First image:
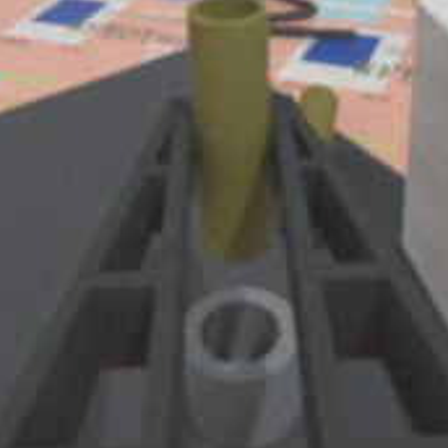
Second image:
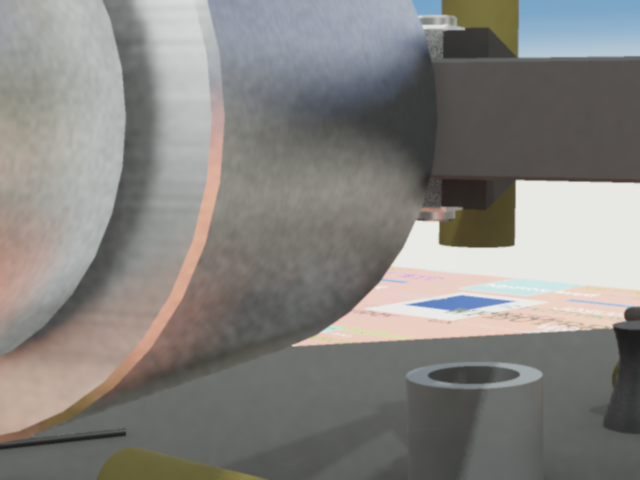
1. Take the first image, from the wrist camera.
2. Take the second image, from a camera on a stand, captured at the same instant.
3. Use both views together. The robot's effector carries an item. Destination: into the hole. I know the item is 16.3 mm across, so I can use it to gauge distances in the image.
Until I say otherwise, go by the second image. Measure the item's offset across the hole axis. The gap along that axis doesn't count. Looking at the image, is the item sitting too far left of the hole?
No

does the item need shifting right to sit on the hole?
no

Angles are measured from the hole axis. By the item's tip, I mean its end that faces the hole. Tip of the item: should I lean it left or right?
Right.
